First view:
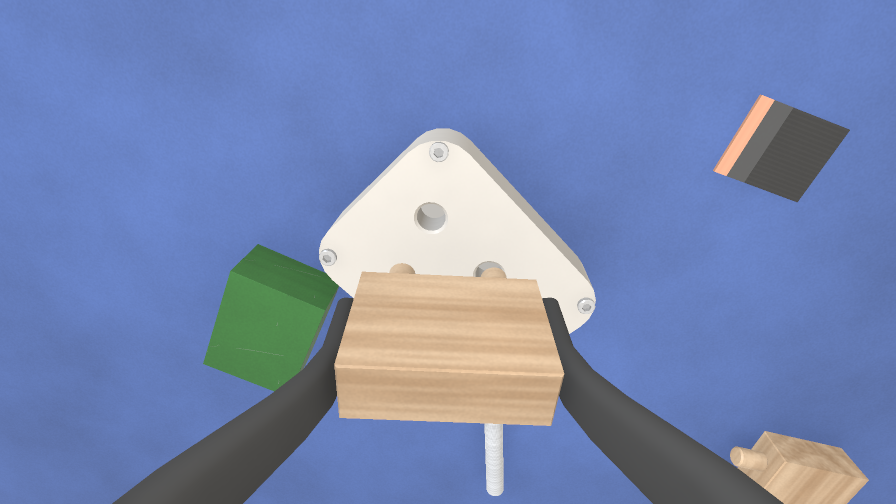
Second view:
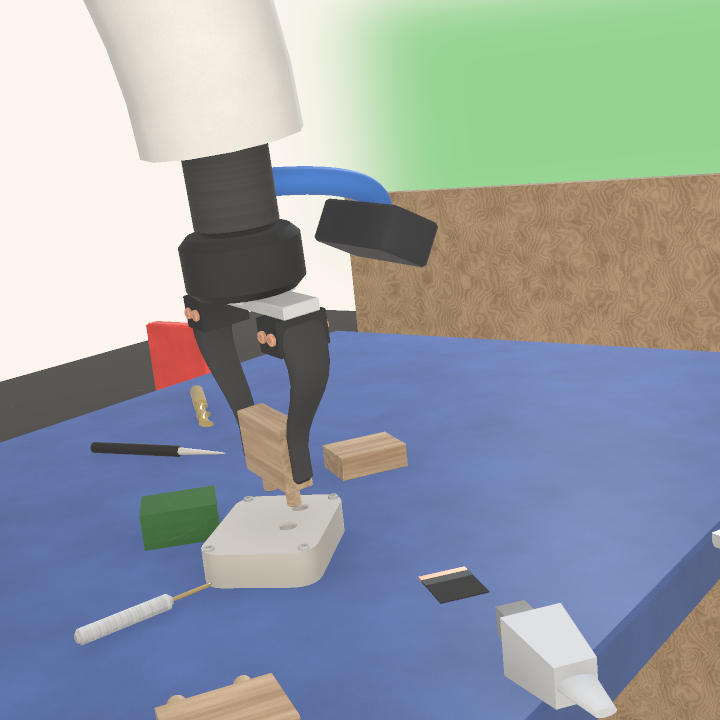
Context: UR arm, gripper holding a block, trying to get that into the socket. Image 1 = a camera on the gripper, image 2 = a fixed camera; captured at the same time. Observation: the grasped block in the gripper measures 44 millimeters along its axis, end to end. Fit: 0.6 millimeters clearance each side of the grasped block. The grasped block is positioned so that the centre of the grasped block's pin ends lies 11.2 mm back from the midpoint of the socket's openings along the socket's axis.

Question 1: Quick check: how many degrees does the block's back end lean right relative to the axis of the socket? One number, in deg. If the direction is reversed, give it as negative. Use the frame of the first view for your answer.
4

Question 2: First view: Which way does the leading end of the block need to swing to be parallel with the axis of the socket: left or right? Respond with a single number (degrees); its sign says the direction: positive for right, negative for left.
4

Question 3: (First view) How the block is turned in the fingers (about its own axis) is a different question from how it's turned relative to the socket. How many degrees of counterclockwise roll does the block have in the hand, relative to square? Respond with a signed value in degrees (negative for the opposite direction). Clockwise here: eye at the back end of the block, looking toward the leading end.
-3

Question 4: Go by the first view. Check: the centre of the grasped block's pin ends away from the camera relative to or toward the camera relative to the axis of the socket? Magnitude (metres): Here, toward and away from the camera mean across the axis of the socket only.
Away, 0.004 m

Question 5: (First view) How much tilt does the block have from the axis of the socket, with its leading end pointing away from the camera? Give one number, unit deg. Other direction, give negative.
-4

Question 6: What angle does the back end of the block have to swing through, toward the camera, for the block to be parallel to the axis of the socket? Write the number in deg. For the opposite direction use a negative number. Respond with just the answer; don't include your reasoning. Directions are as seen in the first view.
4

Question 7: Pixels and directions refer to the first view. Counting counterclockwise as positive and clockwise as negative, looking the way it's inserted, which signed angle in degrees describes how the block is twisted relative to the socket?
43°
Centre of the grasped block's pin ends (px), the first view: (447, 275)
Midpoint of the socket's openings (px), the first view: (460, 247)
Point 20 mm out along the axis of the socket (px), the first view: (458, 280)
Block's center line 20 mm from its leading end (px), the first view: (447, 320)
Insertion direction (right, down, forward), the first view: [0.06, -0.43, 0.90]
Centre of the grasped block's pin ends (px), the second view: (282, 496)
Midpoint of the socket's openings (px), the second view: (293, 516)
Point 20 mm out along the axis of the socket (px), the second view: (289, 479)
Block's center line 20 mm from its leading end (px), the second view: (276, 460)
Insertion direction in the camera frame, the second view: [0.10, 0.97, 0.22]
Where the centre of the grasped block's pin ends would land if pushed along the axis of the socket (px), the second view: (285, 516)
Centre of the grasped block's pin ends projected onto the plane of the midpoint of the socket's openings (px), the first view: (450, 257)
